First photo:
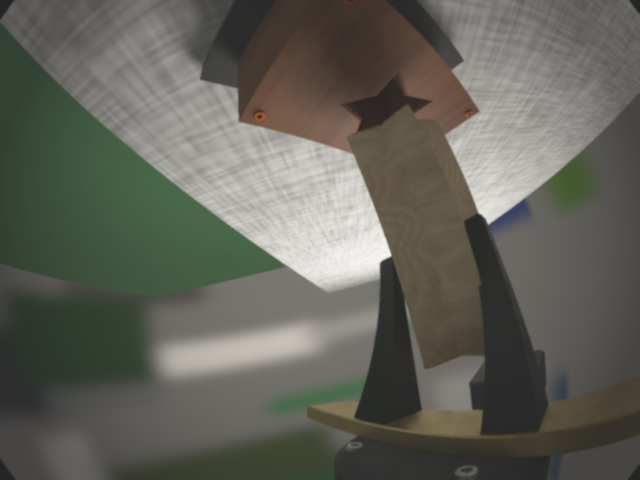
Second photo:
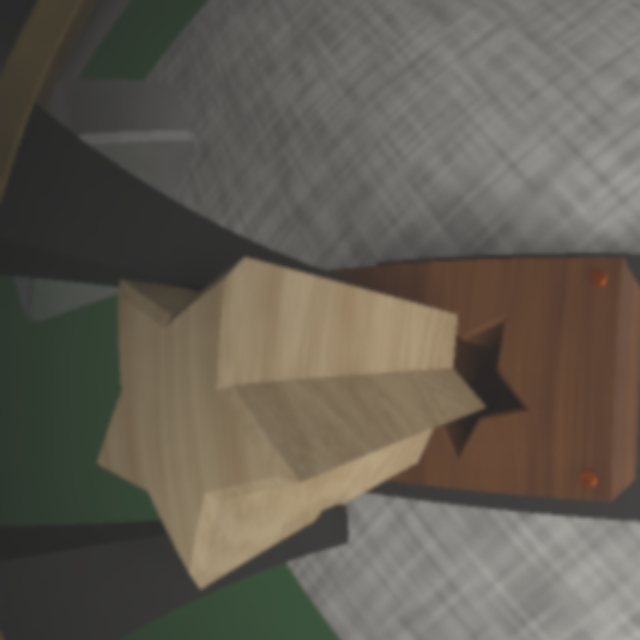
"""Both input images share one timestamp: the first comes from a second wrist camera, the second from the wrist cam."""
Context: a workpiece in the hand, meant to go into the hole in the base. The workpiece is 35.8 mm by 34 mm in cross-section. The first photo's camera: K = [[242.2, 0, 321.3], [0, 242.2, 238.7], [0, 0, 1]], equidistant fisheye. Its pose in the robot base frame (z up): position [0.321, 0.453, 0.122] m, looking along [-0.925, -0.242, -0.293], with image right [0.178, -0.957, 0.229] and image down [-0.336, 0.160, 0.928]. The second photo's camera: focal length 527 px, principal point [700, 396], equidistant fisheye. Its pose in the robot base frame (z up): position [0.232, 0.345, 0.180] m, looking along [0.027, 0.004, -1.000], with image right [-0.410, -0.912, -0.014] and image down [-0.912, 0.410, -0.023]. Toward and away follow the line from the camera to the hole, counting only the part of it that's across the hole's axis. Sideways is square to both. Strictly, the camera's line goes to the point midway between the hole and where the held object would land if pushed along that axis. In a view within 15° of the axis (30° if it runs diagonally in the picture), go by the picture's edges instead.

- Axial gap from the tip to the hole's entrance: 1.3 cm
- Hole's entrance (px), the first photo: [386, 112]
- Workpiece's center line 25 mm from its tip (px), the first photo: [417, 196]
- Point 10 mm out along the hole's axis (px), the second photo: [439, 378]
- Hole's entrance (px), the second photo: [458, 380]
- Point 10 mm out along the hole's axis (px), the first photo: [396, 130]
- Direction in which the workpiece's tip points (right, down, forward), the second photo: [-0.16, -0.07, 0.98]
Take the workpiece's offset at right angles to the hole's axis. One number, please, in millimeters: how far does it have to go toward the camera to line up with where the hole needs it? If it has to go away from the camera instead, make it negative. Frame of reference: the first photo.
-4 mm
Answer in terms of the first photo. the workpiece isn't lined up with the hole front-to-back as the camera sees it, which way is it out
forward, toward the camera
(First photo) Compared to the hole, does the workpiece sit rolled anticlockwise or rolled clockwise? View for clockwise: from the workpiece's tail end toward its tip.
Anticlockwise
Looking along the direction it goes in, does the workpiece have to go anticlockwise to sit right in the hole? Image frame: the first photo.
No
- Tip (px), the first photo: [389, 132]
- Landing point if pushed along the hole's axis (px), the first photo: [377, 109]
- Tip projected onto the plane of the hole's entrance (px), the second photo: [441, 384]
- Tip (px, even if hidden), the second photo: [415, 381]
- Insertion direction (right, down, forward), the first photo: [-0.23, -0.93, 0.29]
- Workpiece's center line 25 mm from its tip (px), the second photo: [370, 387]
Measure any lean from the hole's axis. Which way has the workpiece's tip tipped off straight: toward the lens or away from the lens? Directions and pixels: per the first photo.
Toward the lens, by 12°.
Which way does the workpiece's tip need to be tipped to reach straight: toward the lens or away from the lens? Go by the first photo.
Away from the lens, by 12°.
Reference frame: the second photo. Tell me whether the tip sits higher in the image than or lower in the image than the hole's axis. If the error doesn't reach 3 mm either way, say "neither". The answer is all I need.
neither
